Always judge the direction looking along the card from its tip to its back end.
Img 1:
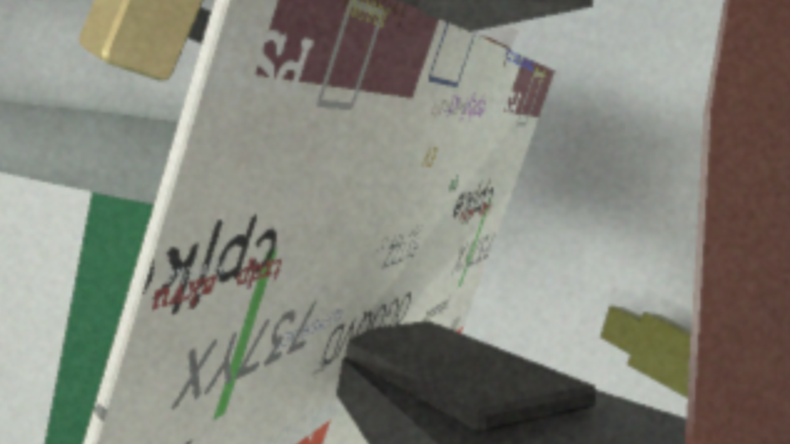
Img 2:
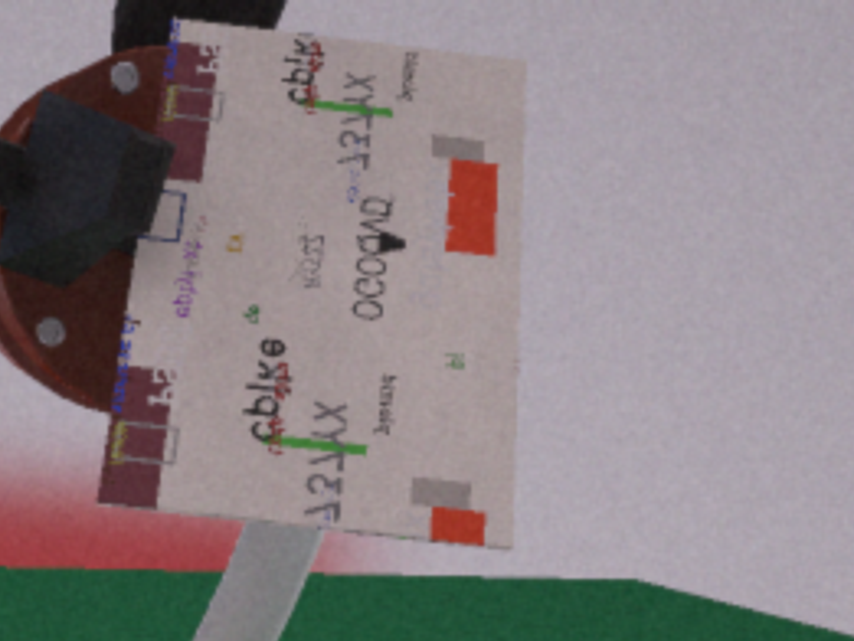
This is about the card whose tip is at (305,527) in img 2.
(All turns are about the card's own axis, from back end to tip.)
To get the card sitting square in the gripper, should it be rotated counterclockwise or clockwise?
Clockwise

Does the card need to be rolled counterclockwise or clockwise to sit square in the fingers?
Clockwise
